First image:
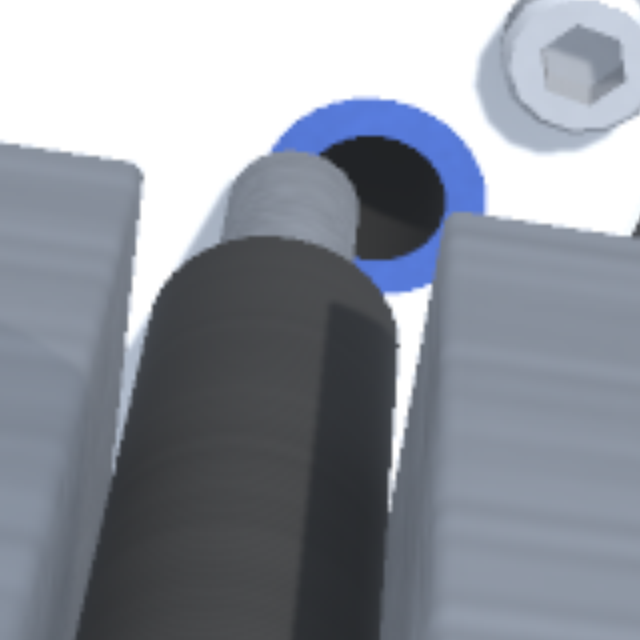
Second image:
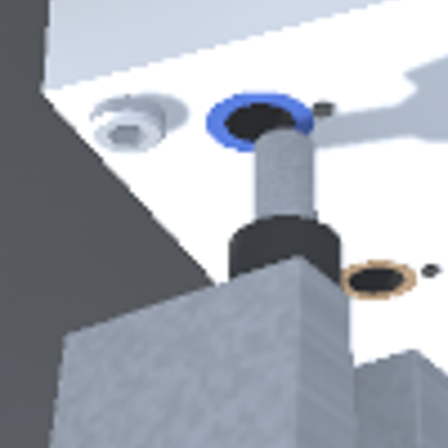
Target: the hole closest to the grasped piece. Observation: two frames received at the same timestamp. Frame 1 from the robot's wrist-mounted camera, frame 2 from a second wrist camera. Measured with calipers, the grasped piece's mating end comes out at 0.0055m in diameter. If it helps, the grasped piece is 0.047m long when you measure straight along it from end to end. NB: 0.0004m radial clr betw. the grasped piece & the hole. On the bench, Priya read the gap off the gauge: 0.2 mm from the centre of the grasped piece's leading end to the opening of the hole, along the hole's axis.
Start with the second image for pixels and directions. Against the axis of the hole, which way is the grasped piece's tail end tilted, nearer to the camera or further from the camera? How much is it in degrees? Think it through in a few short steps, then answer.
If it were straight, the grasped piece would be seen about 56° from end-on
It's seen about 55° from end-on
Its tail end leans 56 - 55 = 1° nearer to the camera, so its tip points further from the camera
So: 1° nearer
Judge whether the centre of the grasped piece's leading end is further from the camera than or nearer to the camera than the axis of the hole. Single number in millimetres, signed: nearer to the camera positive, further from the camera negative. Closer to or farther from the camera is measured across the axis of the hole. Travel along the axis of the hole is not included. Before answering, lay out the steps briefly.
The second image: tip at (284, 140), hole at (260, 122)
The first image: tip at (294, 197), hole at (373, 199)
Let g be the gap along the axis, d the offset away from the second image's camera, and s the offset to the right in the second image
s ≈ 2.1 mm
In the second image it looks 1.6 mm out along the axis: 0.82 g + 0.57 d - 0.01 s = 1.6
In the first image it looks -3.3 mm across the axis (right is positive): -0.84 d - 0.55 s = -3.3
Solving: g = 0.2 mm, d = 2.6 mm
So: -2.6
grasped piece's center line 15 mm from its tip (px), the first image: (264, 403)
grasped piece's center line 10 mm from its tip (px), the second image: (285, 235)
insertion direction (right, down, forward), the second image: [-0.02, -0.82, 0.57]
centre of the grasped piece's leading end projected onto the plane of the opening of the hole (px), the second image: (284, 138)
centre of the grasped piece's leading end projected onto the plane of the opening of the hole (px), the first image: (295, 194)
